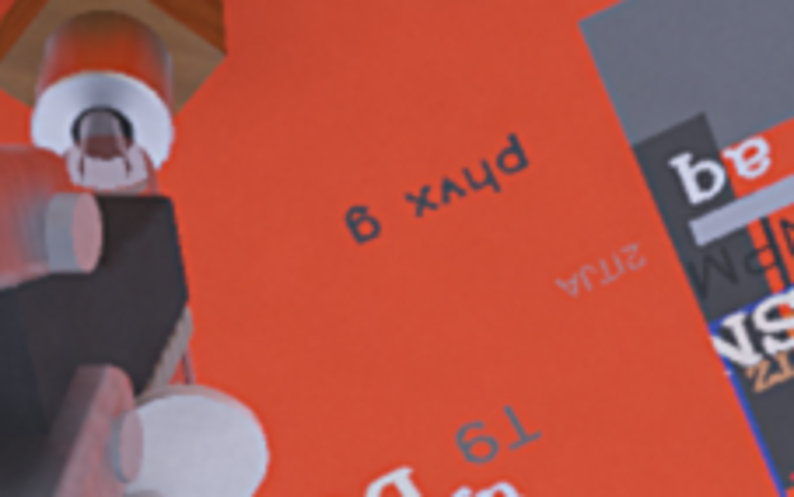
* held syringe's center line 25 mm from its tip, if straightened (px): (90, 241)
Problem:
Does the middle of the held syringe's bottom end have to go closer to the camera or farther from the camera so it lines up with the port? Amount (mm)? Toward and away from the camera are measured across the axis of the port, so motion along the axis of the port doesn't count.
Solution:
1.4 mm farther
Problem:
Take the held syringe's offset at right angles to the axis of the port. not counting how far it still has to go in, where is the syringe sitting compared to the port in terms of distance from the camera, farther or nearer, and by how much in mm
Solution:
nearer, 1.4 mm
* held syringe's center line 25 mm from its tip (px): (110, 217)
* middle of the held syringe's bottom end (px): (100, 127)
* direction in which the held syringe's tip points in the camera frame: [-0.33, -0.46, 0.82]
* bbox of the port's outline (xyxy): [70, 106, 135, 160]
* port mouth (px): (103, 133)
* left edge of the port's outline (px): (70, 130)
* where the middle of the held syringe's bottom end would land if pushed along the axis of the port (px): (100, 122)
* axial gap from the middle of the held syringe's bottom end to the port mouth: 1.2 mm
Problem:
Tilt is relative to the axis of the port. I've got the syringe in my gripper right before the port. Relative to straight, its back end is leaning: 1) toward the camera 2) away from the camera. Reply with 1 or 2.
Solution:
1
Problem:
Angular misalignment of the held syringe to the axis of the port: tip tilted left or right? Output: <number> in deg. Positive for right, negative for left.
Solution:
-4
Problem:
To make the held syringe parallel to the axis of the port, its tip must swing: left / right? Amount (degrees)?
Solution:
4 deg right
